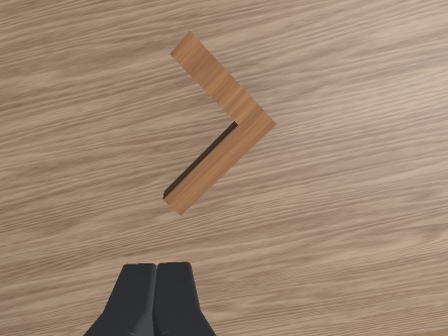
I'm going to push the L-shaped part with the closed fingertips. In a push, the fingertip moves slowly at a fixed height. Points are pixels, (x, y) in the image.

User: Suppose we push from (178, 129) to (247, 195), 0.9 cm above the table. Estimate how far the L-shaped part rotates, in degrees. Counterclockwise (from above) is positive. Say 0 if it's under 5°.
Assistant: 36
